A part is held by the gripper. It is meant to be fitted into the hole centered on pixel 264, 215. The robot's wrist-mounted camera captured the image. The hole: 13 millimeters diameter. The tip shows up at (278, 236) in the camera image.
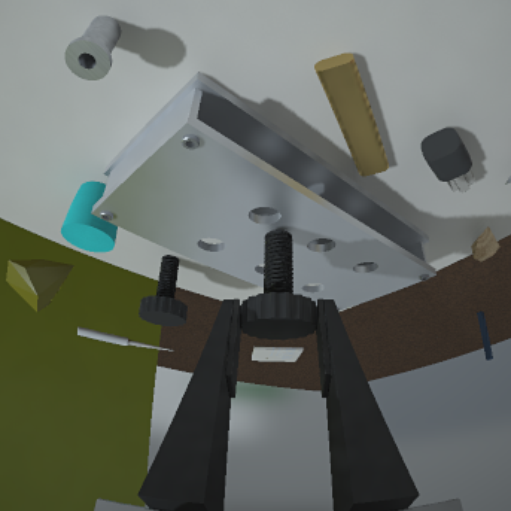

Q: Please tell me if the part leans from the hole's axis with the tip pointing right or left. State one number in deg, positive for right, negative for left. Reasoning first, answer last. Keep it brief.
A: Tip at (278, 236)
30 mm back along its center line: (278, 303)
If it were straight, that would be at (278, 303)
The difference has a component of 0.0 px left
At about 2.62 px/mm, that's 0.0 / 2.62 = 0.0 mm
Its rear end leans asin(0.0 / 30) = 0° that way
So: 0

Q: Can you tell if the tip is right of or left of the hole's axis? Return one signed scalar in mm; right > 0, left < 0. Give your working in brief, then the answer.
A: Tip at (278, 236), hole at (264, 215)
Gap along the axis ≈ 2.7 mm
Pushed straight in, it lands at (278, 230)
Its miss has a component of 14.2 px right
Scale that way ≈ 2.44 px/mm
Offset = 14.2 / 2.44 = 5.8 mm
So: 5.8

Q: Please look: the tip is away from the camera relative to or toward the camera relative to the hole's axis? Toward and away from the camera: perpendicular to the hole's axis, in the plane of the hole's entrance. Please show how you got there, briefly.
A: Tip at (278, 236), hole at (264, 215)
Gap along the axis ≈ 2.7 mm
Pushed straight in, it lands at (278, 230)
Its miss has a component of 14.8 px away from the camera
Scale that way ≈ 1.28 px/mm
Offset = 14.8 / 1.28 = 11.6 mm
So: Away

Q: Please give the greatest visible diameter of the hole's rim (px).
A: 32 px

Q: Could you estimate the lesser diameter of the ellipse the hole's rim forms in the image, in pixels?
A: 17 px

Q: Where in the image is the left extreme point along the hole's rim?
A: (248, 215)

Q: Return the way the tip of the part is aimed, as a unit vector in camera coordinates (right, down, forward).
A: [0.00, -0.75, 0.66]

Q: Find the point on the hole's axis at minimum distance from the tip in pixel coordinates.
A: (264, 221)
